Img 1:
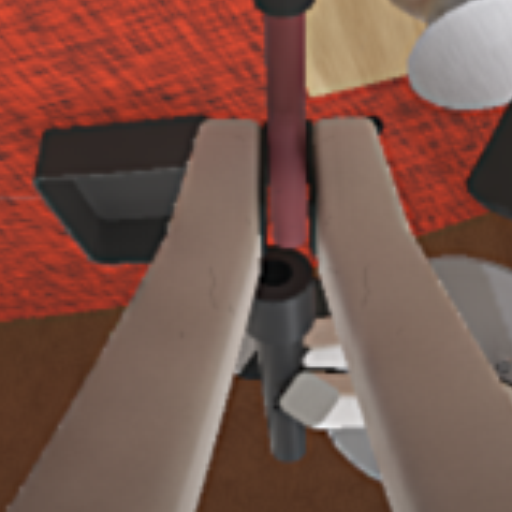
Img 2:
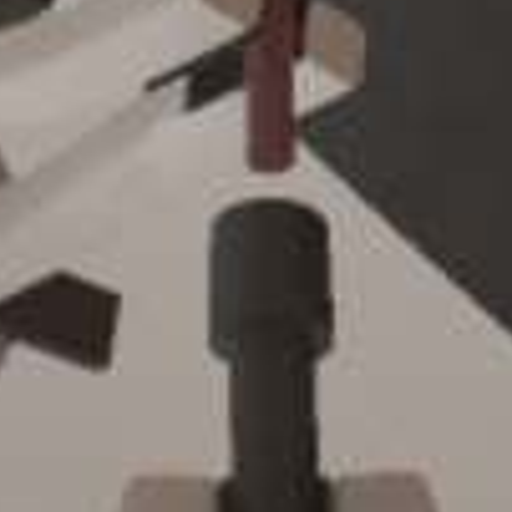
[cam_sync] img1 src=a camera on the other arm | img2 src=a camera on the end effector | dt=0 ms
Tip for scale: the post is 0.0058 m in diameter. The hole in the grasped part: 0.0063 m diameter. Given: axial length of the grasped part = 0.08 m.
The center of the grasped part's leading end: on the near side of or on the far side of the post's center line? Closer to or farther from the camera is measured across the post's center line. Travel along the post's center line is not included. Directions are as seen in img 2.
far side

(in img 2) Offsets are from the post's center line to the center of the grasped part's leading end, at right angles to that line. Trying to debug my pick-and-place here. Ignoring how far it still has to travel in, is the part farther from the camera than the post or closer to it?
Farther

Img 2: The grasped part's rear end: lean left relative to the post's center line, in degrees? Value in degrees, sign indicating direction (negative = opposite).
0

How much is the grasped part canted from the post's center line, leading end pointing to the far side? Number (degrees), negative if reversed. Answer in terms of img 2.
2

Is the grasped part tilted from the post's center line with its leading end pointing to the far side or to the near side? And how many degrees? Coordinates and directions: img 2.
far side, 2°
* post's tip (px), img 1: [289, 236]
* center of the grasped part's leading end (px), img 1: [274, 272]
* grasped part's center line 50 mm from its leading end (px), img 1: [284, 397]
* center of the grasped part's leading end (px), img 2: [269, 228]
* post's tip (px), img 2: [270, 160]
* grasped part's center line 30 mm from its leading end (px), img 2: [274, 470]
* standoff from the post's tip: 6.6 mm
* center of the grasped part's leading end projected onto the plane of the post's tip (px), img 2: [268, 180]
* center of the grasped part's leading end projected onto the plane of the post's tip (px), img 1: [273, 250]

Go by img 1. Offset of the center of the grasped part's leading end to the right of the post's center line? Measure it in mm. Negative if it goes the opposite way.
-2.7

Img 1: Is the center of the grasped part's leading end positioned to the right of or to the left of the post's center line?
left
